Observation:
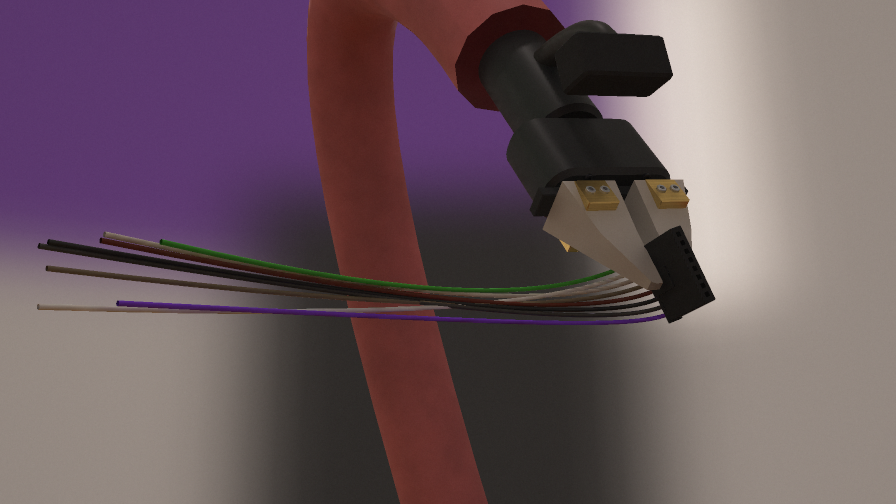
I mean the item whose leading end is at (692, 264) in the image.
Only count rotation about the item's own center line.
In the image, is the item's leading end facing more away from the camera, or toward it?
toward
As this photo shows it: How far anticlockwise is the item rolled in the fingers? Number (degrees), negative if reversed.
13.7
